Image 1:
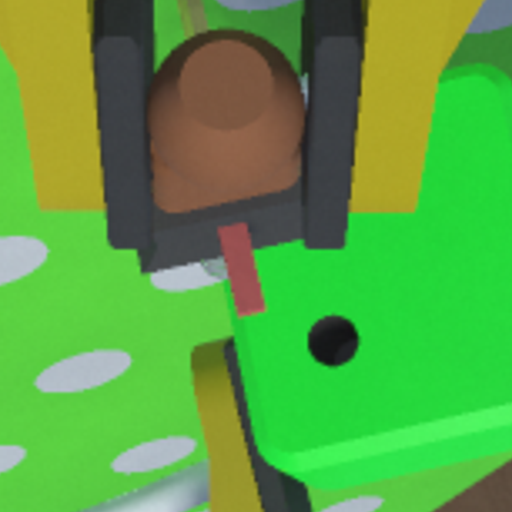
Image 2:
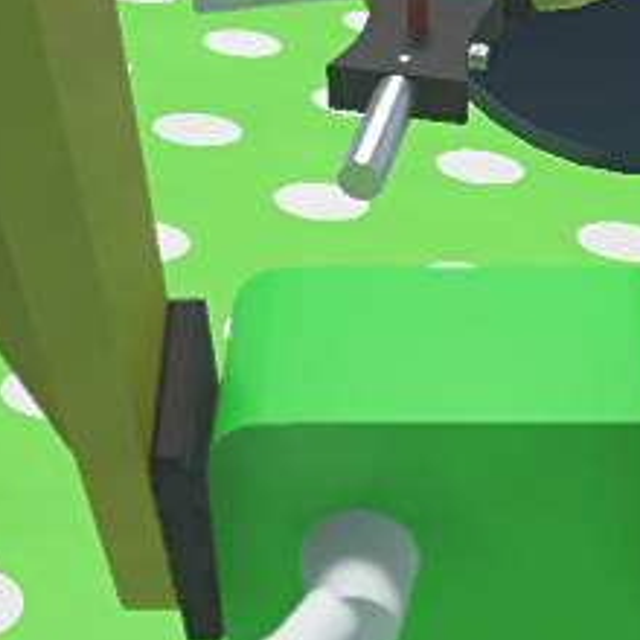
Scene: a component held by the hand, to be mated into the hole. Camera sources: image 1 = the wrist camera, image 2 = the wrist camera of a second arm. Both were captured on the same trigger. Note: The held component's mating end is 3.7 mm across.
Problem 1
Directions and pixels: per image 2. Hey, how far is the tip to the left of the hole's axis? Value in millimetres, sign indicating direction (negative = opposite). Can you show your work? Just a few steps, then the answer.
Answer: Tip at [359, 181], hole at [369, 383]
Gap along the axis ≈ 29.0 mm
Pushed straight in, it lands at [342, 406]
Its miss has a component of 25.2 px to the left
Scale that way ≈ 15.66 px/mm
Offset = 25.2 / 15.66 = 1.6 mm
Answer: +1.6

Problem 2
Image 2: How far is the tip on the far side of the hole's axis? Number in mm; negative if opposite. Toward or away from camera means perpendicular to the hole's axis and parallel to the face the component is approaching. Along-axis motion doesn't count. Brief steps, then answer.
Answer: Image 2: tip at [359, 181], hole at [369, 383]
Image 1: tip at [225, 253], hole at [333, 340]
Let g be the gap along the axis, d the offset away from image 2's camera, and s the offset to the right in image 2
s ≈ -1.6 mm
In image 2 it looks 15.2 mm out along the axis: 0.58 g - 0.82 d - 0.01 s = 15.2
In image 1 it looks 9.4 mm out along the axis: 0.24 g + 0.84 d - 0.49 s = 9.4
Solving: g = 29.0 mm, d = 2.0 mm
Answer: +2.0

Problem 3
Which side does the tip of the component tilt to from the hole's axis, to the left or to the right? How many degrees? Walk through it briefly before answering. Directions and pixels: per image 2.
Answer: Tip at [359, 181]
20 mm back along its center line: [418, 45]
If it were straight, that would be at [368, 63]
The difference has a component of 48.3 px to the right
At about 11.94 px/mm, that's 48.3 / 11.94 = 4.0 mm
Its tail end leans asin(4.0 / 20) = 12° that way, so its tip points to the left
Answer: left, 12°

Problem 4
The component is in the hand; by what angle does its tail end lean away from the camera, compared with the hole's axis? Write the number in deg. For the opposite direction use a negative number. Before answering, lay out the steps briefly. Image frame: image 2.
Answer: Tip at [359, 181]
20 mm back along its center line: [418, 45]
If it were straight, that would be at [368, 63]
The difference has a component of 24.4 px nearer to the camera
At about 11.08 px/mm, that's 24.4 / 11.08 = 2.2 mm
Its tail end leans asin(2.2 / 20) = 6° that way, so its tip points further from the camera
Answer: -6

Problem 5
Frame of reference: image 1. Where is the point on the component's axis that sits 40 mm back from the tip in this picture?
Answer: [226, 130]

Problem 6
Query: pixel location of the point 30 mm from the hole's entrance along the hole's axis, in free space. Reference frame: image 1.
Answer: [253, 270]

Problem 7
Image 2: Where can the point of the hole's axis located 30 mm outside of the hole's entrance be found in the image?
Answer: [382, 153]

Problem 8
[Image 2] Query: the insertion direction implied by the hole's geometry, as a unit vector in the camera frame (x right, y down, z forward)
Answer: [-0.01, 0.64, -0.77]

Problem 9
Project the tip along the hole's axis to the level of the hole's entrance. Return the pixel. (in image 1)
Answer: [307, 323]

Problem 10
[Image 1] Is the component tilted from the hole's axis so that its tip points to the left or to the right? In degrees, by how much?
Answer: left, 13°

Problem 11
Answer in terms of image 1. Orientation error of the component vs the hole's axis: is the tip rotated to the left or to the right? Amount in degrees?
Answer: left, 13°
